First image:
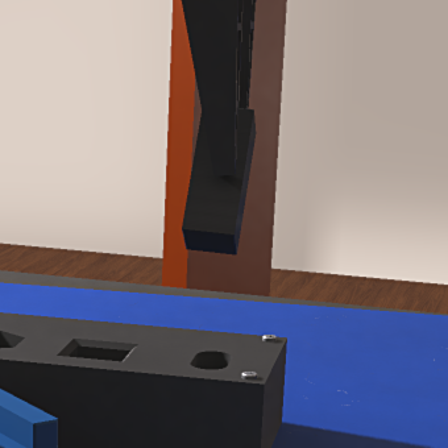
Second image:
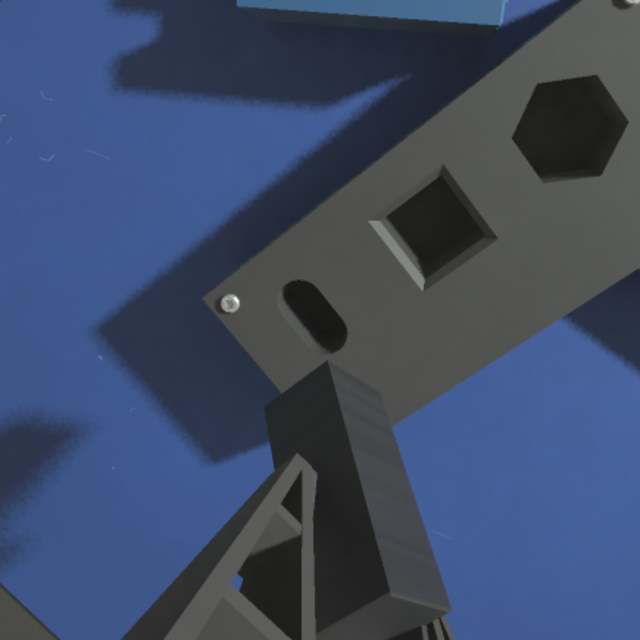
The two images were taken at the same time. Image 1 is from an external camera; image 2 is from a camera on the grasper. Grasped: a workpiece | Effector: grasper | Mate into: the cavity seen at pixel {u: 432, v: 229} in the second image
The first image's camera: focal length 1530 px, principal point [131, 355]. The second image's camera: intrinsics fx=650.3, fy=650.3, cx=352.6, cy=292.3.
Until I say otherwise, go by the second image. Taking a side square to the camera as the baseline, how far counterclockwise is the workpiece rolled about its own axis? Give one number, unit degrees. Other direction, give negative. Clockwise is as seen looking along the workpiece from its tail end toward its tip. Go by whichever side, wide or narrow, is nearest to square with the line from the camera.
+32
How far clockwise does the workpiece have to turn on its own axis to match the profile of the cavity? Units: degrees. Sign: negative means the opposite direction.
+3
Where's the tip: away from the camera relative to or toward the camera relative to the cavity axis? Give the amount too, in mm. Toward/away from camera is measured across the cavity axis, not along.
32.0 mm away
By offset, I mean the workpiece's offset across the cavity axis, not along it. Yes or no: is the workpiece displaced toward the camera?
No
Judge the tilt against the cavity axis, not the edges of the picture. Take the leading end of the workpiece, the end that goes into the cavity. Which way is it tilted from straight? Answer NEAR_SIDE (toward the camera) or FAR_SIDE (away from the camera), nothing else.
NEAR_SIDE
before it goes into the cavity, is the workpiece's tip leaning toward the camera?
yes
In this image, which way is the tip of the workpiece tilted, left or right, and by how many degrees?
Left, 24 degrees
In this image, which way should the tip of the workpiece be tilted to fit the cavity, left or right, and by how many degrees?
Right, 24 degrees
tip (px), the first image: [209, 242]
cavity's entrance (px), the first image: [98, 349]
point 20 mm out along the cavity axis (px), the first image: [99, 291]
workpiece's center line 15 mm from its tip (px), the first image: [216, 200]
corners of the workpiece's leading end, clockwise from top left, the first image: [182, 230], [232, 236], [235, 255], [186, 249]
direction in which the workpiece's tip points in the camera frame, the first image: [-0.17, 0.94, -0.29]
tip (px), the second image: [322, 397]
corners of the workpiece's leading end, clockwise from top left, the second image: [266, 404], [326, 360], [376, 391], [319, 431]
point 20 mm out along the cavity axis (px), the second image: [433, 247]
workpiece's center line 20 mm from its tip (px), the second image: [344, 483]
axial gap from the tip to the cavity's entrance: 37.0 mm
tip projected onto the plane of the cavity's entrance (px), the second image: [345, 335]
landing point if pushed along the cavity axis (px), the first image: [204, 352]
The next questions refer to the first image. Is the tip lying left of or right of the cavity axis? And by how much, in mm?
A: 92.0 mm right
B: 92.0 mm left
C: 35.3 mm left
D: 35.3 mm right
D
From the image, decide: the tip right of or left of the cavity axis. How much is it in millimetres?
35.3 mm right
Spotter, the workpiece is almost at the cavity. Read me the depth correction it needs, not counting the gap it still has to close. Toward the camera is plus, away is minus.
+2.0 mm
